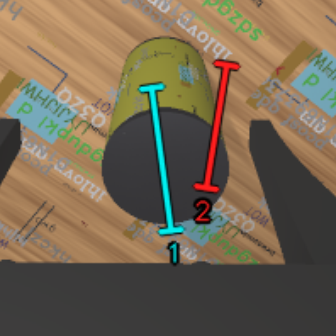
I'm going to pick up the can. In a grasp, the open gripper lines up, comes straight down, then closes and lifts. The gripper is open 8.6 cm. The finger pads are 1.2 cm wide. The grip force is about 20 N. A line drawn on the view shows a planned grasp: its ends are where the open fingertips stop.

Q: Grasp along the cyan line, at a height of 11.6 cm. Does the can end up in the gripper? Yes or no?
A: Yes
